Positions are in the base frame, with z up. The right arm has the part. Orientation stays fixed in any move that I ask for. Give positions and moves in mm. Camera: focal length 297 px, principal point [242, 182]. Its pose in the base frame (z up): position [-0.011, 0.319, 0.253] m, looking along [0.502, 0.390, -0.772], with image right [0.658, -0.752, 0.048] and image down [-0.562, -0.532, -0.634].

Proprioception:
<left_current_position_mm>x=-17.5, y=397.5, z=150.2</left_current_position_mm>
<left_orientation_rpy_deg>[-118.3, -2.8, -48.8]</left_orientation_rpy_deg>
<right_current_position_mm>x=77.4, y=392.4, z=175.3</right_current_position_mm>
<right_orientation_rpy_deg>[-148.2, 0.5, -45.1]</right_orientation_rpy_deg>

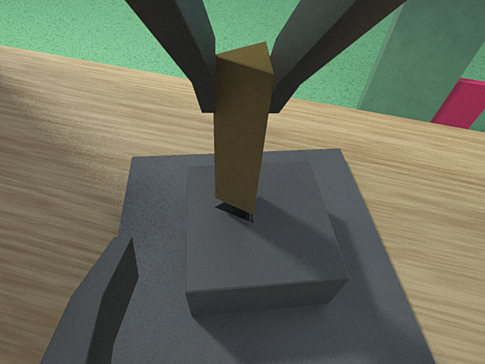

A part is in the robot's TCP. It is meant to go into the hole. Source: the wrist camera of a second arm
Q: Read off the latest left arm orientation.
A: [-118.3, -2.8, -48.8]
